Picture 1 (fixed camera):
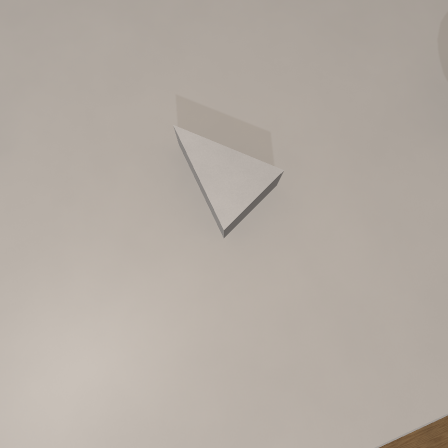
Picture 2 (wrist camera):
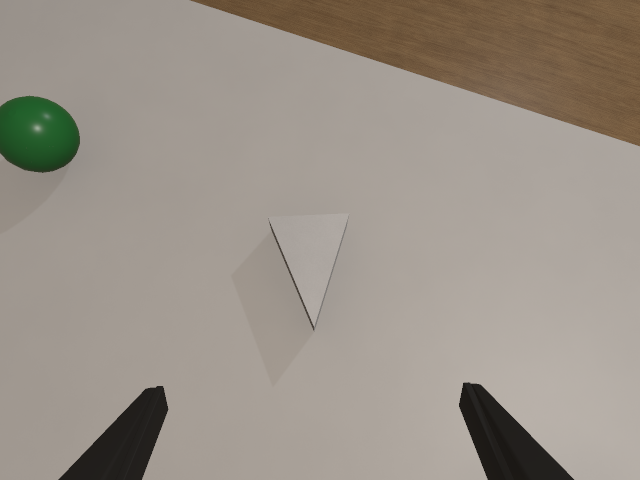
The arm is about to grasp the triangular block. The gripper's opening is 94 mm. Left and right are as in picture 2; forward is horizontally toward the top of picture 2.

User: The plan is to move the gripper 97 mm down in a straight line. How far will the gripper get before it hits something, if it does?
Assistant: All the way
